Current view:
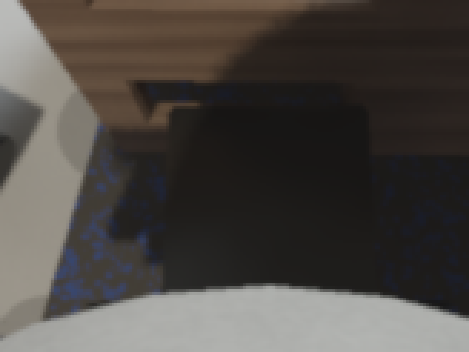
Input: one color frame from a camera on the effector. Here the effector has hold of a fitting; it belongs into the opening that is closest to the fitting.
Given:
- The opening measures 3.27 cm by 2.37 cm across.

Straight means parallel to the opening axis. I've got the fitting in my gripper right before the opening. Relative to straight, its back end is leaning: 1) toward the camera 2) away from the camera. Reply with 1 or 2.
1

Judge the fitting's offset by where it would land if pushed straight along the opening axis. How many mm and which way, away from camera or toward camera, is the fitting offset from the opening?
5.5 mm away from the camera.

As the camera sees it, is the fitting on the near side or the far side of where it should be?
the far side

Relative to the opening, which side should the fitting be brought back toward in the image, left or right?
Left
